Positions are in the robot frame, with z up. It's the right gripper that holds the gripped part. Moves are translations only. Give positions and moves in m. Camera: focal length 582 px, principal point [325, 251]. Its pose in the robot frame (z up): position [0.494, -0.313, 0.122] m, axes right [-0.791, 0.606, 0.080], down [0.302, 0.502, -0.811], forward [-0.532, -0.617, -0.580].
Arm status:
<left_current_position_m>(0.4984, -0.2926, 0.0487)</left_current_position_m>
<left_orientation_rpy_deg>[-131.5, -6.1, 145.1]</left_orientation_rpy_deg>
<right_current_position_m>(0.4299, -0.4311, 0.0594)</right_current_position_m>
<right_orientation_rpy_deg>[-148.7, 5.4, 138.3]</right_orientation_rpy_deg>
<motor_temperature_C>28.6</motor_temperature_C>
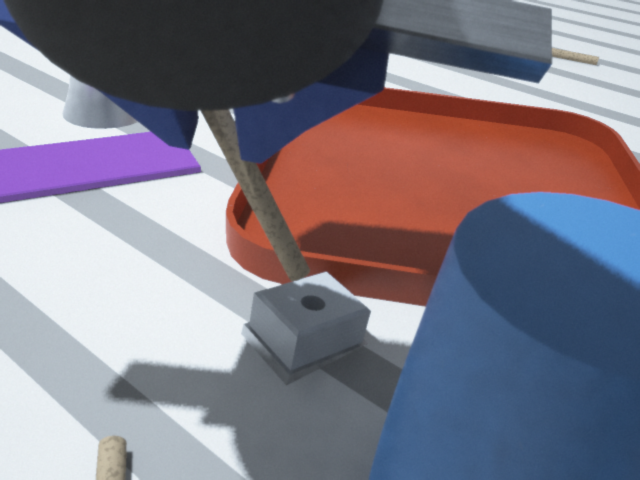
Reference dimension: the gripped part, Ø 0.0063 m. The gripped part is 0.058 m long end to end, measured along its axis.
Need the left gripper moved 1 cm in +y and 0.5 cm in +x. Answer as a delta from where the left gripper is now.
(0.0050, 0.0100, 0.0000)
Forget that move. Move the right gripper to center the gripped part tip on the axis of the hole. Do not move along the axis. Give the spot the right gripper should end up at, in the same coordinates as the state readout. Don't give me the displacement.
(0.4269, -0.4266, 0.0590)
